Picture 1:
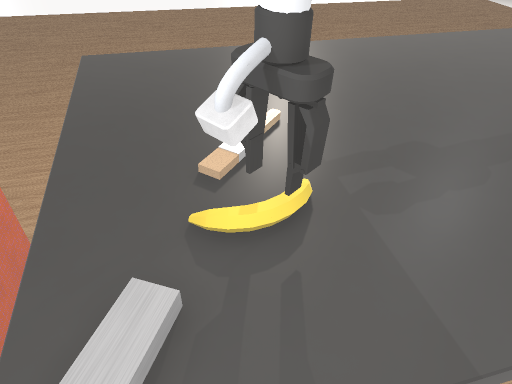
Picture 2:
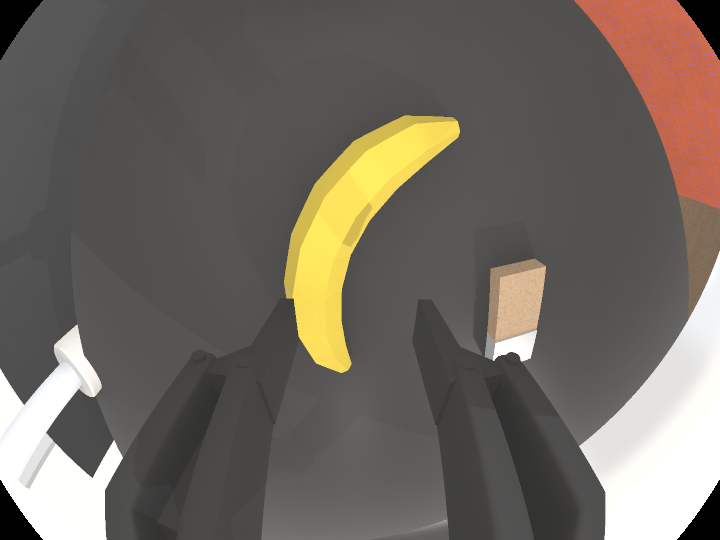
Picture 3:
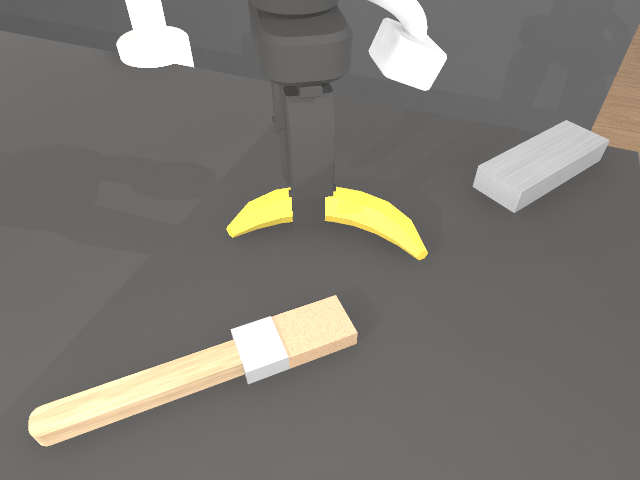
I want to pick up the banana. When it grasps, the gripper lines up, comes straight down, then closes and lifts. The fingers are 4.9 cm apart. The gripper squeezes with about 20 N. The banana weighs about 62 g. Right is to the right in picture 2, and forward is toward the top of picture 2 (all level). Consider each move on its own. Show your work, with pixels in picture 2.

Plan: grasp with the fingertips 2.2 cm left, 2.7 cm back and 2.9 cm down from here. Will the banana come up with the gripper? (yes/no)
Open fingertips: [275, 330] and [361, 333]
Their height above the table: 0.7 cm
Way in: clear.
The fingers overlap it by 1.7 cm from their tips.
Width at the pads: 2.9 cm
Once gripped, the pads press on it head-on.
Weight: about 62 g
Center of mass: [339, 250], 5.0 cm horizontally from the middle of where it's gripped
The pads can hold that.
Answer: yes

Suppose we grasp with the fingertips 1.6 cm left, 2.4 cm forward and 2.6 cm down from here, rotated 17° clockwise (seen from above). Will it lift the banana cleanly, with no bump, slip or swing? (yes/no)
Open fingertips: [270, 231] and [370, 261]
Their height above the table: 1.0 cm
Way in: clear.
The fingers overlap it by 1.5 cm from their tips.
Width at the pads: 2.9 cm
Once gripped, the pads press on it about 5° from head-on.
Weight: about 62 g
Center of mass: [339, 250], 0.8 cm horizontally from the middle of where it's gripped
The pads can hold that.
Answer: yes

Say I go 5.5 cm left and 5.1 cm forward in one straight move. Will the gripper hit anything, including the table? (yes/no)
Path of the gripper's tip: [355, 322] to [208, 203]
Height above the table: 3.6 cm to 3.6 cm
Nothing is in the way.
Answer: no

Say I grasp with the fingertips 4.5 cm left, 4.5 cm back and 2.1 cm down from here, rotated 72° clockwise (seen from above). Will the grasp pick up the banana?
Open fingertips: [259, 330] and [296, 388]
Their height above the table: 1.5 cm
Way in: clear.
Between the pads: nothing. They close 0.9 cm to the side of it.
Answer: No.

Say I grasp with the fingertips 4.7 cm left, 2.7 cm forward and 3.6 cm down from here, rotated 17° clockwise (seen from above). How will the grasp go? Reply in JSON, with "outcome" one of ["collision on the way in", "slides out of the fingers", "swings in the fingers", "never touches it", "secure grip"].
Open fingertips: [223, 223] and [309, 248]
Their height above the table: -0.1 cm
Way in: a finger hits the banana at [316, 253].
Answer: {"outcome": "collision on the way in"}

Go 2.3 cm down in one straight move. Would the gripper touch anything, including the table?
Path of the gripper's tip: [355, 322] to [356, 294]
Height above the table: 3.6 cm to 1.2 cm
After 1.2 cm, a finger hits the banana at [298, 285].
Answer: Yes.
